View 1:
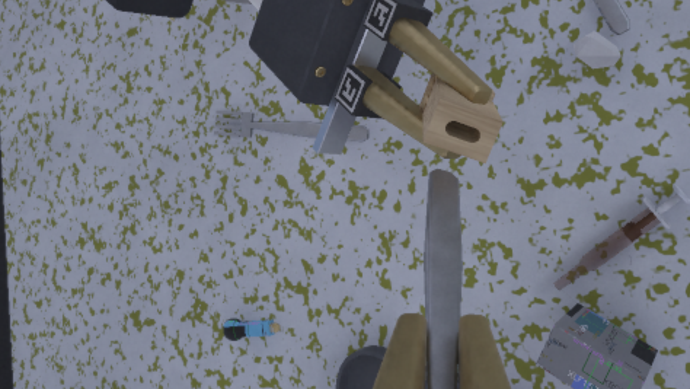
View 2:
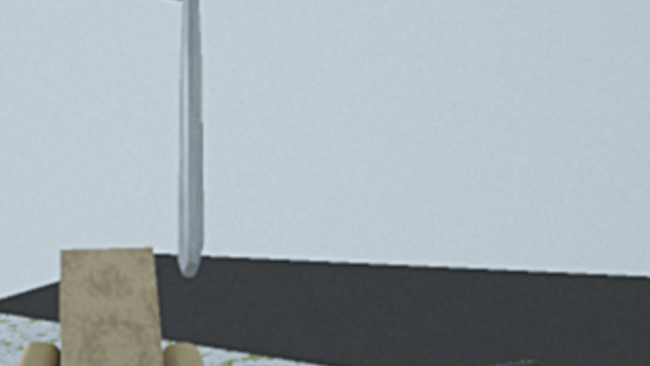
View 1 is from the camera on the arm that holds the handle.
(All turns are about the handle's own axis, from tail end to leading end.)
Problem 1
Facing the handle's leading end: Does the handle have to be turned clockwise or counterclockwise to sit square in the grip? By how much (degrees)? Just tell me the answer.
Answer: clockwise, 18°

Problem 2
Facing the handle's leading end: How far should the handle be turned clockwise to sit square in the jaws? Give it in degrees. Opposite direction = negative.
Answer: 18

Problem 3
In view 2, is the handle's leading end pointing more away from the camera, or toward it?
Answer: toward

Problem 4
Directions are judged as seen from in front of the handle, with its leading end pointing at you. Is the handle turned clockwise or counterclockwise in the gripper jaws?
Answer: counterclockwise

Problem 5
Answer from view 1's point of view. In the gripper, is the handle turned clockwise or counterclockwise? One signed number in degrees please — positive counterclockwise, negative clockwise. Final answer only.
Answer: -18
